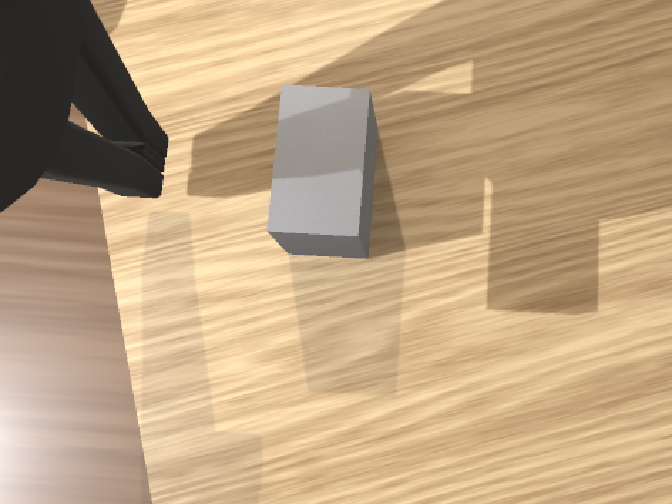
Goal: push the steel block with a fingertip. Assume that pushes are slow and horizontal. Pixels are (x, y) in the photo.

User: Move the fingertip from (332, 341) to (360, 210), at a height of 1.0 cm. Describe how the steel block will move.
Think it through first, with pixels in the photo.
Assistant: In the photo, it goes mostly up.
The center of mass is at (327, 175). Projected to the push's height, it's at (330, 183).
The push's line passes right of the center of mass.
Pushing up, right of the center of mass, turns it counterclockwise.
Answer: It slides, and turns counterclockwise by about 20° (seen from above).
